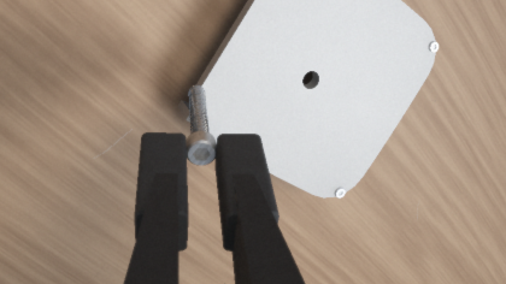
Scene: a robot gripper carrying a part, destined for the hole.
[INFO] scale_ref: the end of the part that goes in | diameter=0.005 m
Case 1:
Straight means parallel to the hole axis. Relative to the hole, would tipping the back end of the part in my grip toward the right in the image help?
Yes
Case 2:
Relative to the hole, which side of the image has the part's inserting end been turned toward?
Right
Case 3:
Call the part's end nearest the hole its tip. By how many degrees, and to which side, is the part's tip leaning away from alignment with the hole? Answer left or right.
11 degrees, right
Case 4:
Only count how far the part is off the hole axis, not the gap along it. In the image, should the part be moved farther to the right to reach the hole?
Yes
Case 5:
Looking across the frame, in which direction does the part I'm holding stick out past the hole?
To the left.
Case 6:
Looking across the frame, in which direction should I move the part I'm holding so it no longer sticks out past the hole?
To the right.
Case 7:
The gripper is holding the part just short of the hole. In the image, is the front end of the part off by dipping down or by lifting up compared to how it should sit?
up
